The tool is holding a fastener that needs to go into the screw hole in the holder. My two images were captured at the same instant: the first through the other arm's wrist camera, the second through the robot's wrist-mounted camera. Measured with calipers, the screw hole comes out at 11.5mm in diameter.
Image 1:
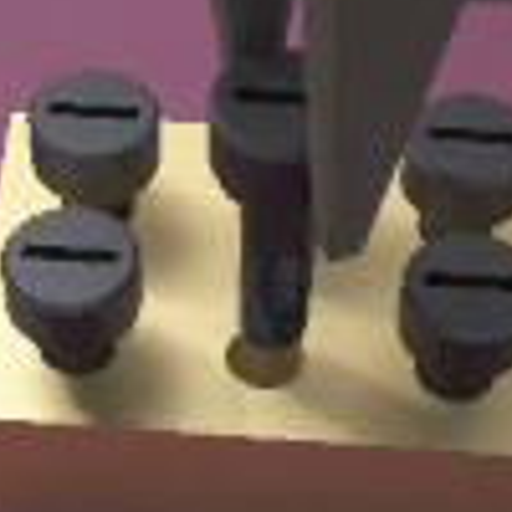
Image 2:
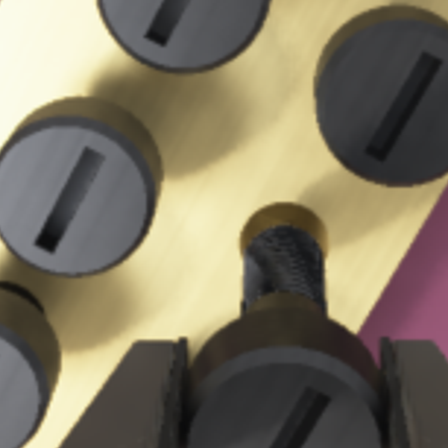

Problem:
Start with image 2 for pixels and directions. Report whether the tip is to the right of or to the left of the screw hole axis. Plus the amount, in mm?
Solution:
0 mm
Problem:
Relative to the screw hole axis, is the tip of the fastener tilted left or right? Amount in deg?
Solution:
0°
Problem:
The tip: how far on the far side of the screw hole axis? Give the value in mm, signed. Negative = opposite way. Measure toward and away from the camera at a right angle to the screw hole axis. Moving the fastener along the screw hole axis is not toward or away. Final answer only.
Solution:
-1
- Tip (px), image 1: (272, 324)
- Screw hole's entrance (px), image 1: (265, 356)
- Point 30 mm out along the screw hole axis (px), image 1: (275, 210)
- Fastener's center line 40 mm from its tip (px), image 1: (286, 111)
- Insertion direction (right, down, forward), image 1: [-0.01, 0.54, 0.84]
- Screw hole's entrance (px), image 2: (284, 244)
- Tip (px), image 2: (284, 260)
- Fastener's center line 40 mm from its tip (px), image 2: (284, 437)
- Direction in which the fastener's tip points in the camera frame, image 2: [0.00, -0.23, 0.97]
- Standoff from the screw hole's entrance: 7 mm
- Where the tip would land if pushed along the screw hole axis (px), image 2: (284, 239)
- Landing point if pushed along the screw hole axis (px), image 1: (270, 355)
